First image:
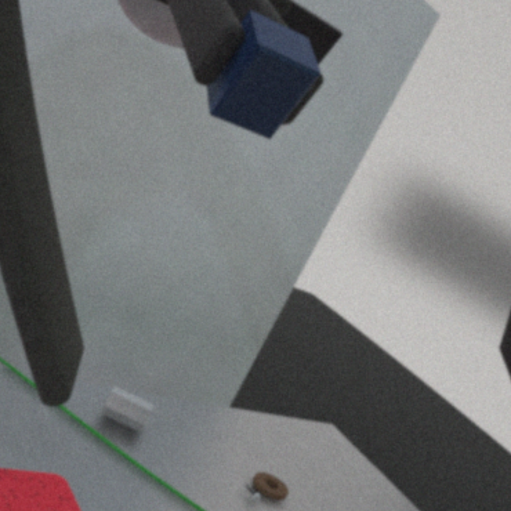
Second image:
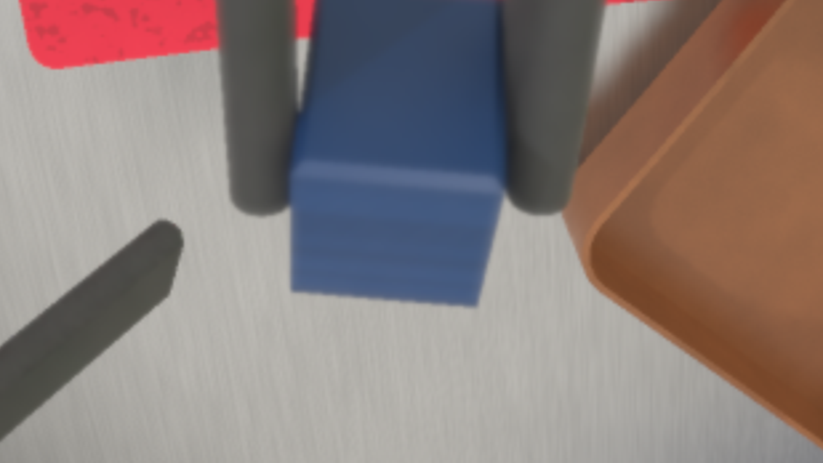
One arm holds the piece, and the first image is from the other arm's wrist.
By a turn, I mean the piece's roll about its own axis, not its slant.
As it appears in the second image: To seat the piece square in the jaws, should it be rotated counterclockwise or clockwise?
counterclockwise
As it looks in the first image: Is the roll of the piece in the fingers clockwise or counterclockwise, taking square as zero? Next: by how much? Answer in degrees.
counterclockwise, 5°
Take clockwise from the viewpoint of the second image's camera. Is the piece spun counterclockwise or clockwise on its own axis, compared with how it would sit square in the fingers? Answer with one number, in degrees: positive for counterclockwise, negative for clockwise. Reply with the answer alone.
-5
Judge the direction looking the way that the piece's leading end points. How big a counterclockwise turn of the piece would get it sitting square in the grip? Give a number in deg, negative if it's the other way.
5
